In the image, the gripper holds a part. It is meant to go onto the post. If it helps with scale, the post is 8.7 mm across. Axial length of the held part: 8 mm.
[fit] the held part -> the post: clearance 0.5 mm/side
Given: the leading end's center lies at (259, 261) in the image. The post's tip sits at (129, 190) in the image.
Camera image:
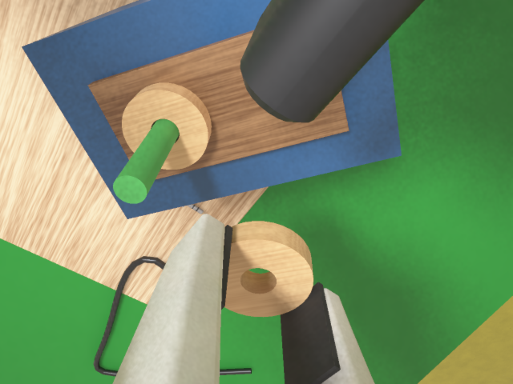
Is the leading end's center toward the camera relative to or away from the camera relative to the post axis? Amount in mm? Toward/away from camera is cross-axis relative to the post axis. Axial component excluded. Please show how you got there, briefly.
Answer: Leading end at (259, 261), post at (129, 190)
Gap along the axis ≈ 1.5 mm
Pushed straight on, it lands at (259, 257)
Its miss has a component of 30.7 px away from the camera
Scale that way ≈ 2.84 px/mm
Offset = 30.7 / 2.84 = 10.8 mm
=> Away, 10.8 mm
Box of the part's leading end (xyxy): [208, 220, 311, 296]
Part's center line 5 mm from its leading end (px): (258, 274)
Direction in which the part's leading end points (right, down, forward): [0.05, -0.55, 0.83]
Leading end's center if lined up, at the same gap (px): (128, 193)
